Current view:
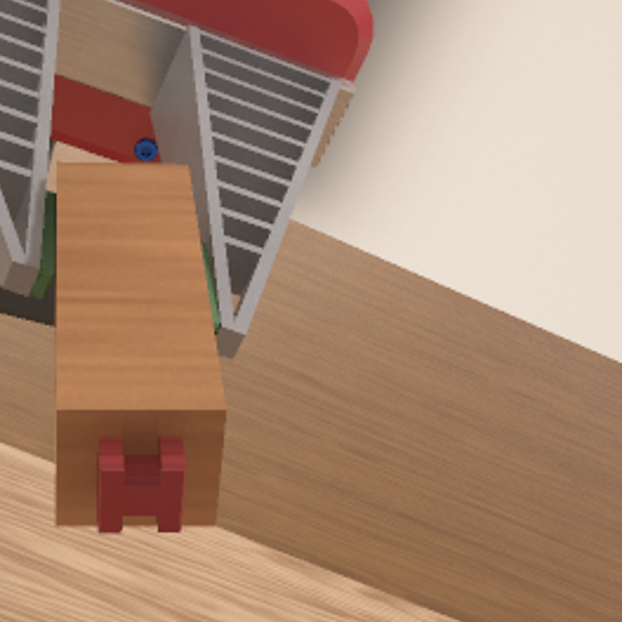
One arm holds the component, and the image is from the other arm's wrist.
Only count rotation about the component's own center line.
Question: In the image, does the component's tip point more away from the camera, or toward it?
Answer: toward

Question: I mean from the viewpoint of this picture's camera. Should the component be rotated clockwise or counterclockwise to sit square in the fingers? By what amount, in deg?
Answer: clockwise, 20°

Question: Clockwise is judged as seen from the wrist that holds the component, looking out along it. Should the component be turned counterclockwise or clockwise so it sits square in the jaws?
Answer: counterclockwise

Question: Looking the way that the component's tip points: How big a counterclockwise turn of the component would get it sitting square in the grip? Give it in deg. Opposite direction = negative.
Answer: 20
